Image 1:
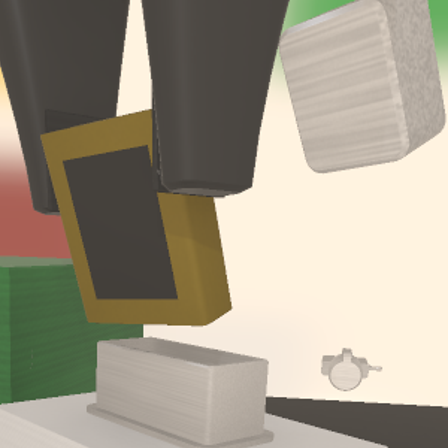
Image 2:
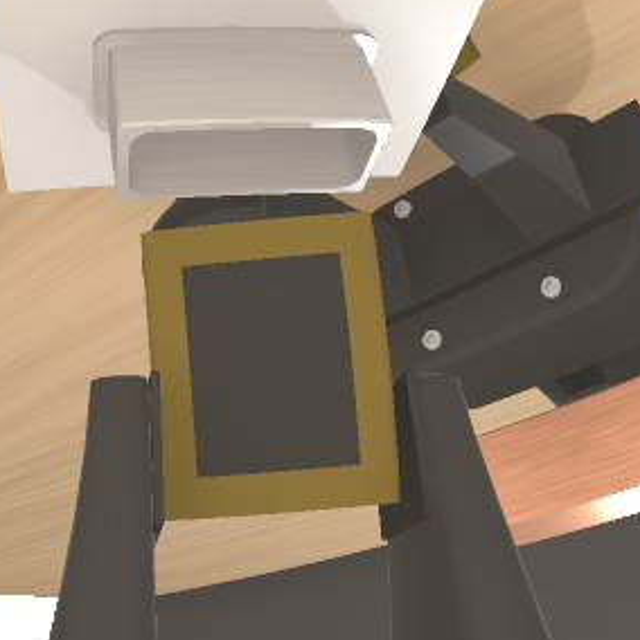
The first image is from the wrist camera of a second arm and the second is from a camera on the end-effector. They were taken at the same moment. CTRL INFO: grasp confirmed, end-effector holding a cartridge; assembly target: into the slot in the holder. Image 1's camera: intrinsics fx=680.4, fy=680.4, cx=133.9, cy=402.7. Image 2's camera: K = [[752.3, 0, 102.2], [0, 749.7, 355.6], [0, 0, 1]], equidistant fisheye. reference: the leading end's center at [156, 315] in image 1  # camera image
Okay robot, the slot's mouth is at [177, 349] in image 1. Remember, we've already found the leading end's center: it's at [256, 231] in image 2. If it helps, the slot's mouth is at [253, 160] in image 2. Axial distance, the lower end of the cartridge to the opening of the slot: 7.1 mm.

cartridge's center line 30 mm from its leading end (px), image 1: [122, 153]
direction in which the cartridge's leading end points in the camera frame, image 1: [0.21, 0.89, 0.39]
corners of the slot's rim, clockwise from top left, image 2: [130, 132], [382, 128], [356, 187], [127, 195]
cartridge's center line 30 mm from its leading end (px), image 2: [277, 462]
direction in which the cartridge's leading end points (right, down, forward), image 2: [-0.06, -0.99, 0.13]
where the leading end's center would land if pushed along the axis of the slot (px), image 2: [246, 187]
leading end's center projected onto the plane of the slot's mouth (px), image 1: [155, 351]
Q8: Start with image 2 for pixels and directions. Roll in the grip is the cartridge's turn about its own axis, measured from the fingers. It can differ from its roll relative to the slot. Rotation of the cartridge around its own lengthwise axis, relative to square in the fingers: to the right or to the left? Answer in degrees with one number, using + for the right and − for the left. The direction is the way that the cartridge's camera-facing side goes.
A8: -11
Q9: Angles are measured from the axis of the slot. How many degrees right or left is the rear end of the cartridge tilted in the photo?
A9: 6° left.
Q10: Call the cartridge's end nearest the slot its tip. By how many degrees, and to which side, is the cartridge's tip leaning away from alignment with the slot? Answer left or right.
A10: 6 degrees, right
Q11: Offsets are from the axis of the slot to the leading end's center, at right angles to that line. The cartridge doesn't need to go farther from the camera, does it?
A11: No, it doesn't.
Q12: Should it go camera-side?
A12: Yes.
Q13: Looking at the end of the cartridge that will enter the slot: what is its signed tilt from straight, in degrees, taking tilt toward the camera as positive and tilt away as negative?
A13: 17°
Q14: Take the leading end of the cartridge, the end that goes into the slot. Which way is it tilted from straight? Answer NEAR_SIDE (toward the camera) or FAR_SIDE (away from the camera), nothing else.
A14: NEAR_SIDE
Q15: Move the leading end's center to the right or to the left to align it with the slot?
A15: right
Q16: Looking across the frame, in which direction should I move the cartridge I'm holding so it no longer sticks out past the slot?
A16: To the right.
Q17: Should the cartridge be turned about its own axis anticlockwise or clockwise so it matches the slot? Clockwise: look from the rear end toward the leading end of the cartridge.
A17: clockwise
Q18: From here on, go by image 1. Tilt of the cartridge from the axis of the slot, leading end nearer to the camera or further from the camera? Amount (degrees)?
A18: further, 11 degrees
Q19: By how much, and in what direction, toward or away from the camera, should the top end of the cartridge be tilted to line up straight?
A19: 11° away from the camera
